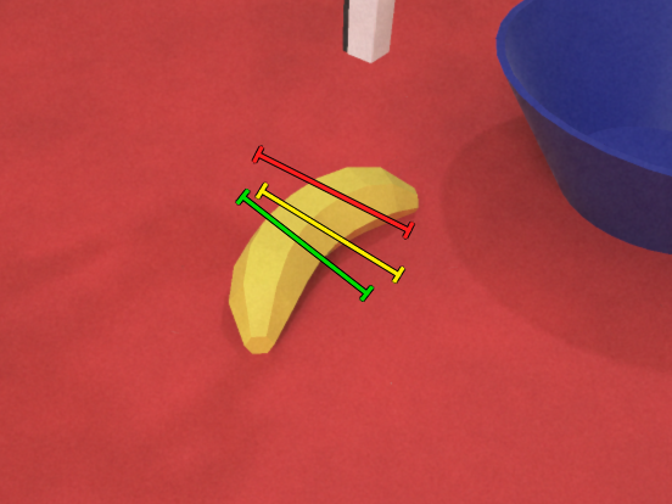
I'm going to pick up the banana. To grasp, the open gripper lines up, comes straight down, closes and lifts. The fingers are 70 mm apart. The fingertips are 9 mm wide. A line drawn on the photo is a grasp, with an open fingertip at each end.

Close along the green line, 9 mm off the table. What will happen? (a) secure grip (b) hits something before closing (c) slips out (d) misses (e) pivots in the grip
a
